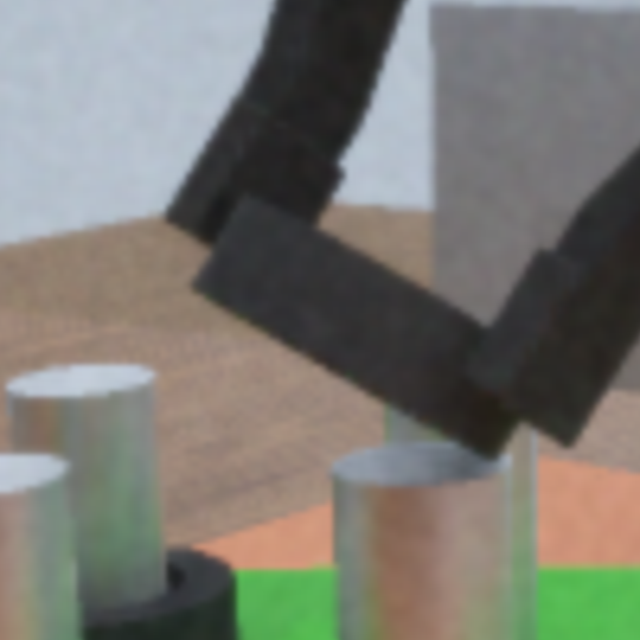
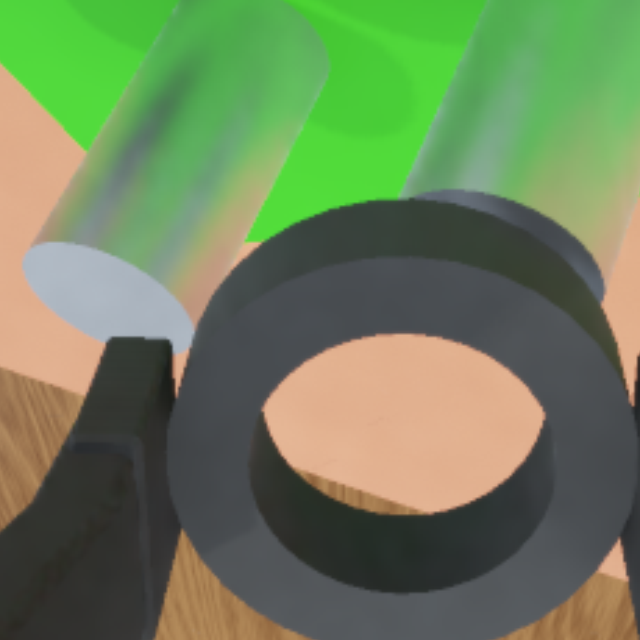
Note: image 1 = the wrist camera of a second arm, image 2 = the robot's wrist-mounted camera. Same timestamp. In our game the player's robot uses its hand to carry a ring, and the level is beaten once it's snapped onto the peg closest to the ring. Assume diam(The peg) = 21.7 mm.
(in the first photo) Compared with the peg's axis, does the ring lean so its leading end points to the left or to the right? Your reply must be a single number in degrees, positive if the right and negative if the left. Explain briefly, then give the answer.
Leading end at [342, 376]
10 mm back along its center line: [386, 302]
If it were straight, that would be at [340, 292]
The difference has a component of 46.0 px to the right
At about 8.62 px/mm, that's 46.0 / 8.62 = 5.3 mm
Its tail end leans asin(5.3 / 10) = 32° that way, so its leading end points to the left
Final answer: -32

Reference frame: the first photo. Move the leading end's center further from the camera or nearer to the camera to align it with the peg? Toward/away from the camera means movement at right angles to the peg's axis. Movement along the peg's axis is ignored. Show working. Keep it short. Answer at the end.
The first photo: leading end at [342, 376], peg at [421, 463]
The second photo: leading end at [404, 397], peg at [493, 265]
Let g be the gap along the axis, d the offset away from the first photo's camera, and s the offset to the right in the first photo
s ≈ -9.0 mm
In the first photo it looks 10.6 mm out along the axis: 0.97 g + 0.24 d = 10.6
In the second photo it looks -3.3 mm across the axis (right is positive): -0.76 d + 0.65 s = -3.3
Solving: g = 11.8 mm, d = -3.4 mm
Final answer: further

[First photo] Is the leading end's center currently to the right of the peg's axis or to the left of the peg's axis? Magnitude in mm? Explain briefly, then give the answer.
Leading end at [342, 376], peg at [421, 463]
Gap along the axis ≈ 11.8 mm
Pushed straight on, it lands at [345, 473]
Its miss has a component of 76.0 px to the left
Scale that way ≈ 8.42 px/mm
Offset = 76.0 / 8.42 = 9.0 mm
Final answer: left, 9.0 mm

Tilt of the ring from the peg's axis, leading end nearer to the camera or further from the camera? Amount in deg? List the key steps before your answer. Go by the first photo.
If it were straight, the ring would be seen about 78° from end-on
It's seen about 91° from end-on
Its tail end leans 91 - 78 = 13° further from the camera, so its leading end points nearer to the camera
Final answer: nearer, 13°
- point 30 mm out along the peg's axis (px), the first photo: [416, 216]
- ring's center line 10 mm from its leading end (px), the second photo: [402, 455]
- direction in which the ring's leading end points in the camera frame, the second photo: [0.00, -0.44, 0.90]
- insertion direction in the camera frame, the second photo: [0.33, -0.78, 0.53]
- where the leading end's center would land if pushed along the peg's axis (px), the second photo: [444, 299]
